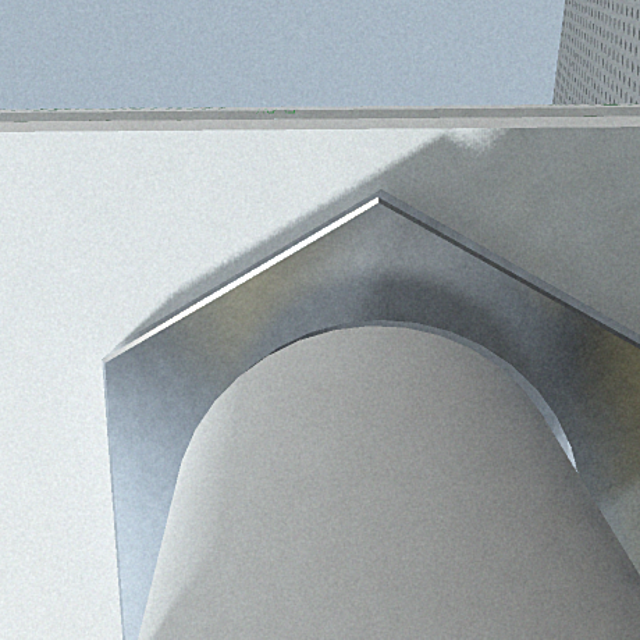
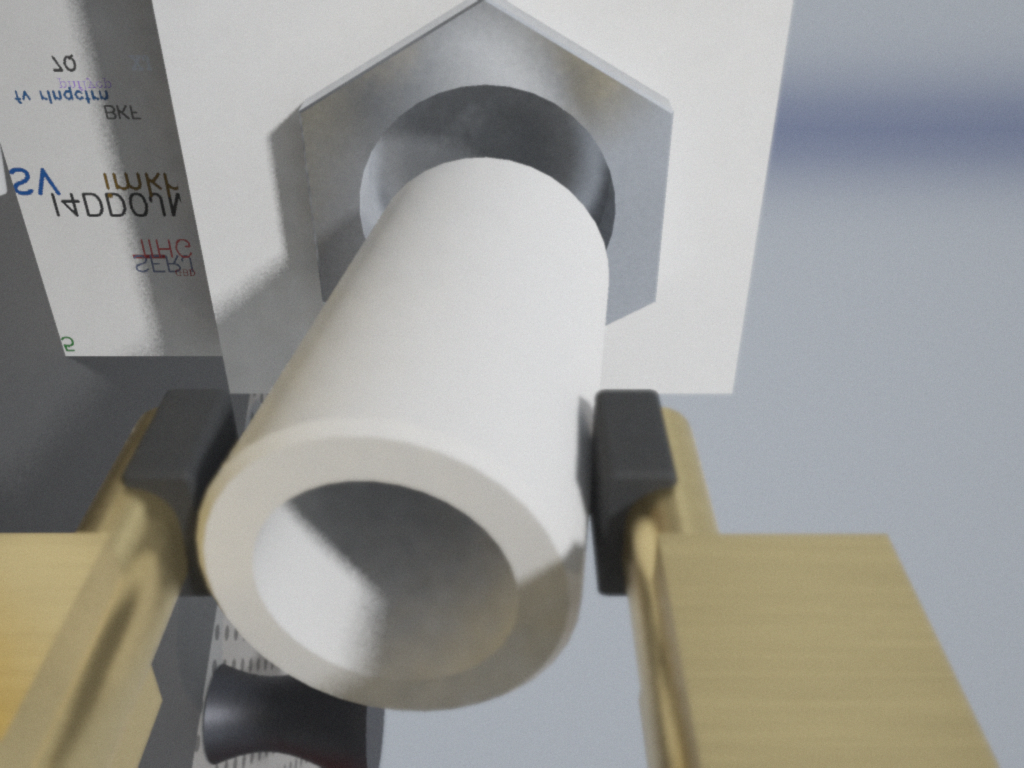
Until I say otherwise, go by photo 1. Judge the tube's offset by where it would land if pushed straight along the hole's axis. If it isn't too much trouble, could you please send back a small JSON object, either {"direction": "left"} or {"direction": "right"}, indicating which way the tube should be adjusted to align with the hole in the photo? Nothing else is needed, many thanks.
{"direction": "right"}

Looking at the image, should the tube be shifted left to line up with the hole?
No

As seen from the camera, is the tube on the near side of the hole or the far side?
near

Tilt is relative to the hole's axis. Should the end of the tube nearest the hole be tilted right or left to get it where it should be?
right

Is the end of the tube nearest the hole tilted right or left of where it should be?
left
